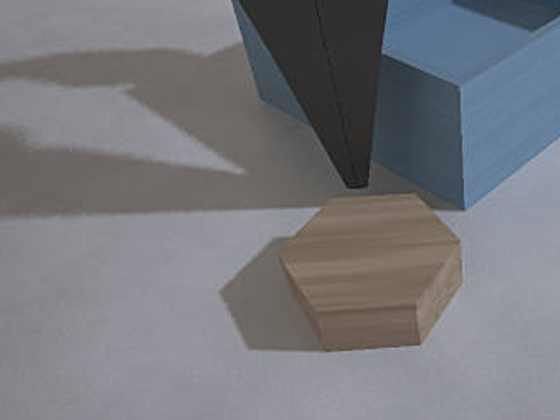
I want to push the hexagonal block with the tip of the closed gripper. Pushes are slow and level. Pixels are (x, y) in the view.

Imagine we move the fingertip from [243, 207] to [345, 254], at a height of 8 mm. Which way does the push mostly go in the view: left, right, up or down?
right

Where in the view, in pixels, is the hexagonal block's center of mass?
[373, 268]

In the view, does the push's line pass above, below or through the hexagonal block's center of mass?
Through it

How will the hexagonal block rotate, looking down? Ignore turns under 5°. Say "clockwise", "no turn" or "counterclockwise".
no turn
